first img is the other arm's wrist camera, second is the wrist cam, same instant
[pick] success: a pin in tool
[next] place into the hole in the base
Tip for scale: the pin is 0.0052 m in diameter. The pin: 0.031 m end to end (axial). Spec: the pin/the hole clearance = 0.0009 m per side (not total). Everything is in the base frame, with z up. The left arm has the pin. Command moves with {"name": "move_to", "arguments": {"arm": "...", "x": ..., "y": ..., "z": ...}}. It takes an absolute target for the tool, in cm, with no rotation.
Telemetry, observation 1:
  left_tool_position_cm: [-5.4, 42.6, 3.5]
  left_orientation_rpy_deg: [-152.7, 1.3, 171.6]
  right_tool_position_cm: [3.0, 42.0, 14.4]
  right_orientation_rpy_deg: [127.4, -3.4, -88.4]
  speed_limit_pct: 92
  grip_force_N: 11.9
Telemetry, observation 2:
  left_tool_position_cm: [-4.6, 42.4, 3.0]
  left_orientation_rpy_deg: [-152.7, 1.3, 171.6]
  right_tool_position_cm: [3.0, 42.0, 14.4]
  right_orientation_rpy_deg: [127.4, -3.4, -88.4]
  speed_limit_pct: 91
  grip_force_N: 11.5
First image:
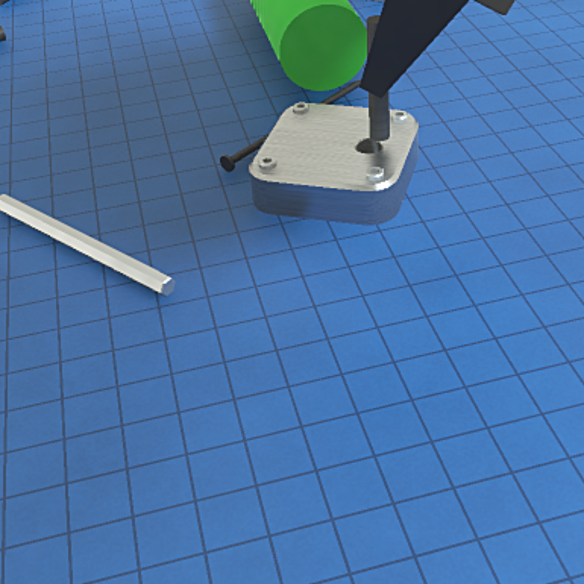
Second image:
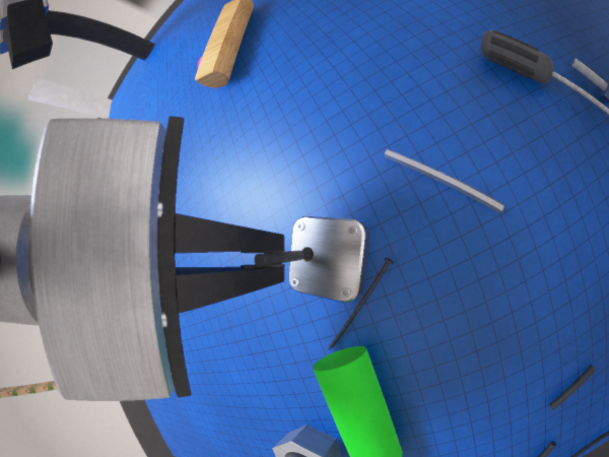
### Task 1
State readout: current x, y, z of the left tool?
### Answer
[-4.6, 42.4, 3.0]
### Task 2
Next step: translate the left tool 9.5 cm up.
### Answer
{"name": "move_to", "arguments": {"arm": "left", "x": -4.6, "y": 42.4, "z": 12.5}}
